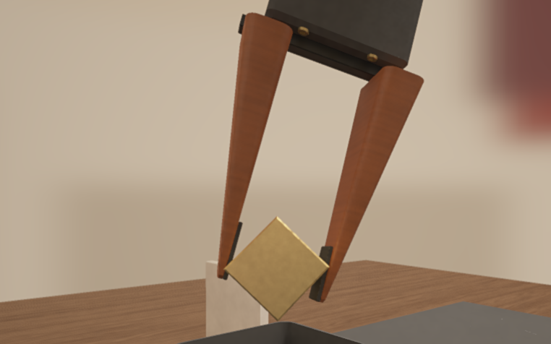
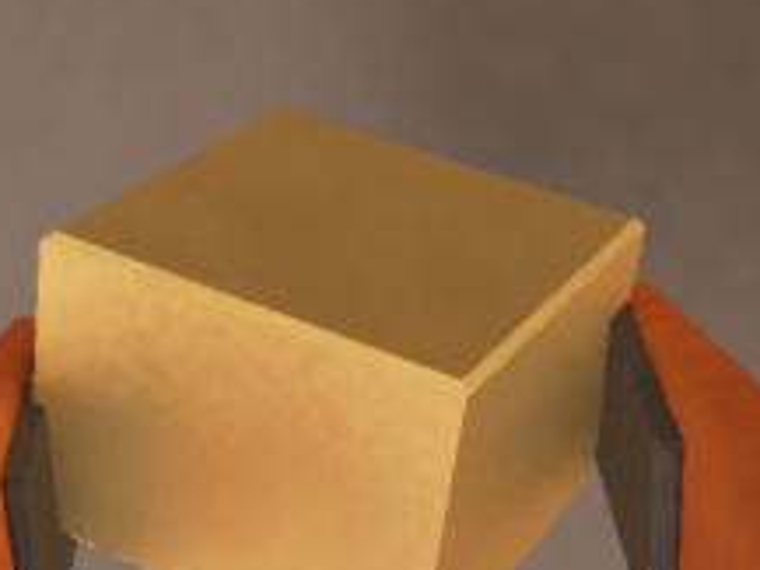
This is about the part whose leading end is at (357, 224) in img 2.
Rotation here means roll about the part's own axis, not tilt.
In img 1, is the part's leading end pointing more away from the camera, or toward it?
toward

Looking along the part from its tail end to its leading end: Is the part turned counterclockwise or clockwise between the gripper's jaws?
counterclockwise
